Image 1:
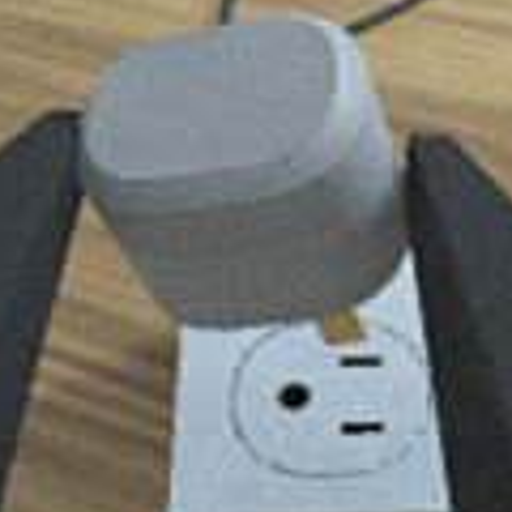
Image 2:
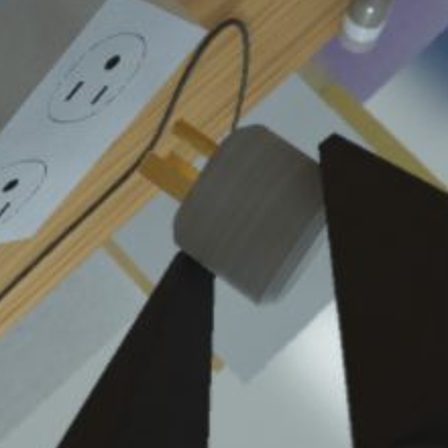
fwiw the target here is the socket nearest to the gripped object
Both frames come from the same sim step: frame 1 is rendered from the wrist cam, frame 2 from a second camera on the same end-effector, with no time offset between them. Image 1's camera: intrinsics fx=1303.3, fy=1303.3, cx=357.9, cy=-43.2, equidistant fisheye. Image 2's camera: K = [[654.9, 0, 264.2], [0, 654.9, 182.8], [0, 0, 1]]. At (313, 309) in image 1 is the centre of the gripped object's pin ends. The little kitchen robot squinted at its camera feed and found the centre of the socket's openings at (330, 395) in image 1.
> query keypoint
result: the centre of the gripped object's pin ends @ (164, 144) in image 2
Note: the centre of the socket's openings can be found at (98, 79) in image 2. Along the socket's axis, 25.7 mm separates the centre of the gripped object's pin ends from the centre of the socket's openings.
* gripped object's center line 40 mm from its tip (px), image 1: (229, 137)
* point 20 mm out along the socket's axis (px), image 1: (321, 330)
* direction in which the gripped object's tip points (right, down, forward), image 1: [0.24, 0.73, 0.64]
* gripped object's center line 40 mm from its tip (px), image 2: (287, 232)
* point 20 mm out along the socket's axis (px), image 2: (147, 131)
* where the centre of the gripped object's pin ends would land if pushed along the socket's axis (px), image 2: (100, 77)
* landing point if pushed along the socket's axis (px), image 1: (325, 395)
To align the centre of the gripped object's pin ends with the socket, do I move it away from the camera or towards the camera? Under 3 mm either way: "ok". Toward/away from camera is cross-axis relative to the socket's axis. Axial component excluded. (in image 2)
ok
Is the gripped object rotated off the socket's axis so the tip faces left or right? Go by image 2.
left
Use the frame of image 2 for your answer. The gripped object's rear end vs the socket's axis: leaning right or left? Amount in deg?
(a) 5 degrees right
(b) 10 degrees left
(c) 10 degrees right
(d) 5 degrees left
c
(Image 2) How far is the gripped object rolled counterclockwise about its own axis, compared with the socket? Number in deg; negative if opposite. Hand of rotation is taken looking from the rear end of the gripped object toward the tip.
0
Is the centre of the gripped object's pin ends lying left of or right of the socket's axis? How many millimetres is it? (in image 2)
right, 0.8 mm
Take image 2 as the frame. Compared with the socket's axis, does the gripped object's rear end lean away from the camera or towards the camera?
towards
